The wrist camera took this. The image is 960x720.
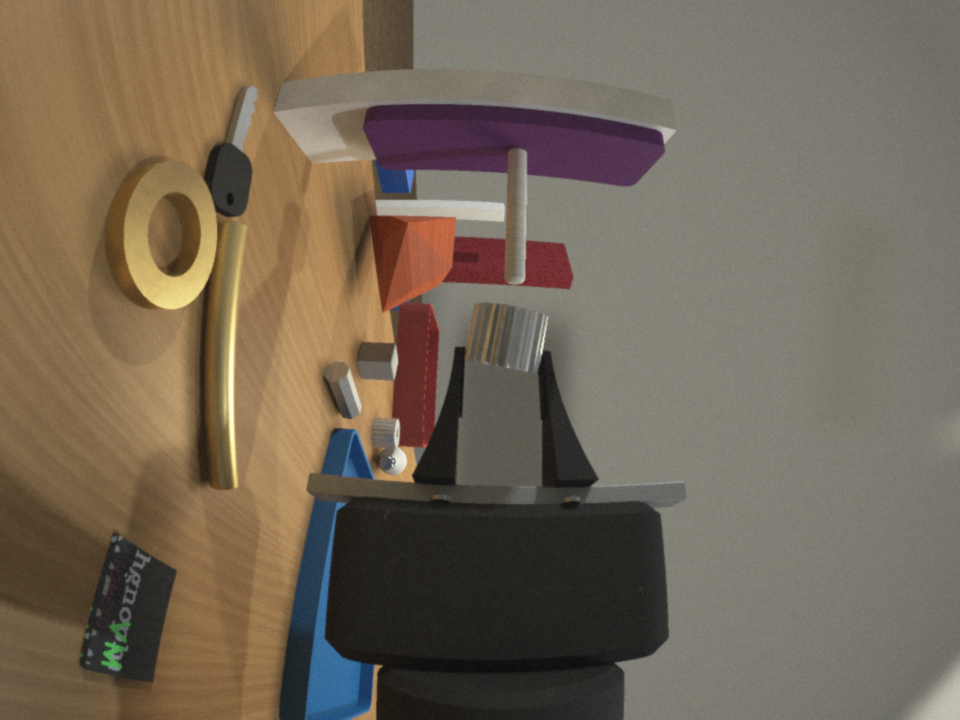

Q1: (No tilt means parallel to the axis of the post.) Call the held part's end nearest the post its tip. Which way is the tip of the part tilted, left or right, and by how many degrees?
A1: Right, 8 degrees
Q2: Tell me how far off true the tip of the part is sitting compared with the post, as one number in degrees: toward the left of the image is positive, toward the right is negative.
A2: -8°
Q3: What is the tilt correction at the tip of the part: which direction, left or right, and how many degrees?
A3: Left, 8°
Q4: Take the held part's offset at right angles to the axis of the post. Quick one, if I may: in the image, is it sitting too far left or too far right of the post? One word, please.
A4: left
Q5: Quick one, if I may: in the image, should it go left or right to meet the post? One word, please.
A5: right
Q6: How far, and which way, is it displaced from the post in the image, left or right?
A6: 1 mm left
